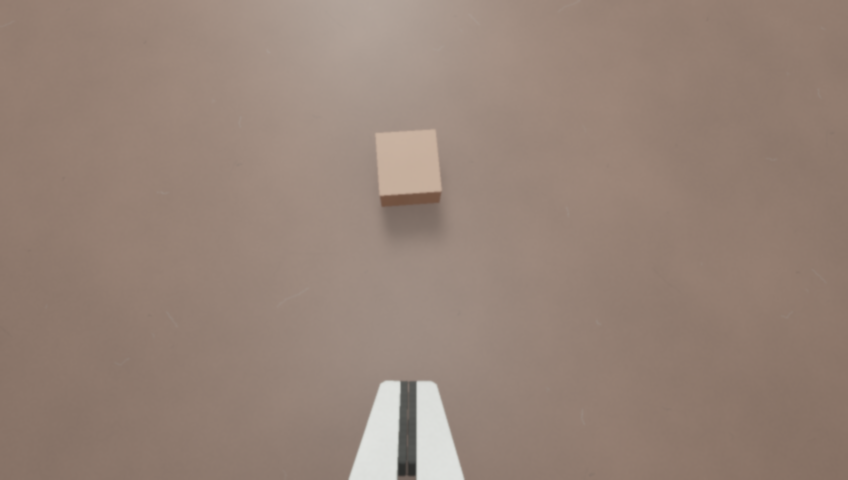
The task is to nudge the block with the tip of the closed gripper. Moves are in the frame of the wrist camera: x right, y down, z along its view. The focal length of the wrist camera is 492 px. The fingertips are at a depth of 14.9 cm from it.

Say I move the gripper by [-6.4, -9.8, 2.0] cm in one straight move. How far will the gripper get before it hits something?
All the way

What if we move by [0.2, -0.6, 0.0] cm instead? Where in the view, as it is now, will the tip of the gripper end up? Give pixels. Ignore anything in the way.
[416, 367]
